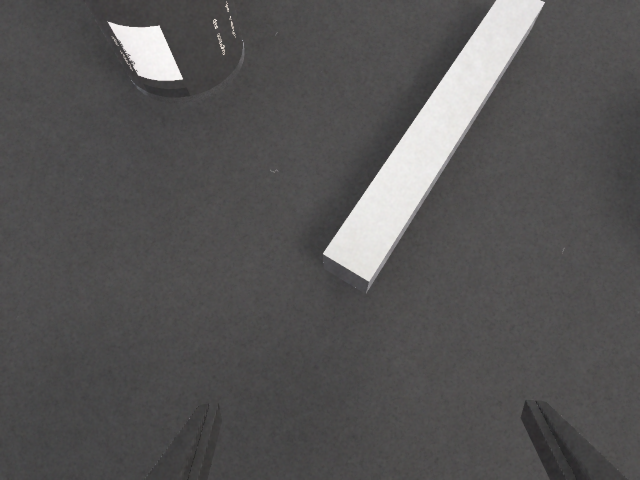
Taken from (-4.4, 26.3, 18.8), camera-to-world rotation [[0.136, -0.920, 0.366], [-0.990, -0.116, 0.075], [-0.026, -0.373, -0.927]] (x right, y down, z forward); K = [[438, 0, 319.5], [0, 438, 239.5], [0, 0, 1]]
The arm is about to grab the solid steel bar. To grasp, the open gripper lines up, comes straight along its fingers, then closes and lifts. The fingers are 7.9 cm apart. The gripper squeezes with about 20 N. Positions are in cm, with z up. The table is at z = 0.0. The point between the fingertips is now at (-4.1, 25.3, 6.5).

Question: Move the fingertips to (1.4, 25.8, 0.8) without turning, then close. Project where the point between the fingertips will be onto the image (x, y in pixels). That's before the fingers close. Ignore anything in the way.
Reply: (359, 274)

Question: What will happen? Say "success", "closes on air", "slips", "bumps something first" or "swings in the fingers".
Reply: slips
